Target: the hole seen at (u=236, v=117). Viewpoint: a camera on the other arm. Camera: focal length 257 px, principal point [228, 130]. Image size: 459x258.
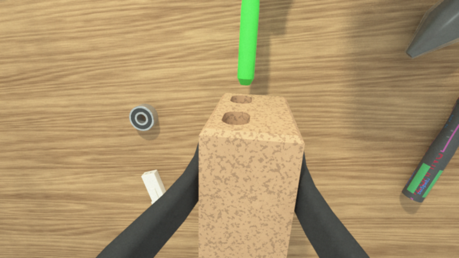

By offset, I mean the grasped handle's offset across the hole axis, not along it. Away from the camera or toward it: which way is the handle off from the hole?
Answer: away
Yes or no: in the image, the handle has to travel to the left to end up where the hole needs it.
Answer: Yes
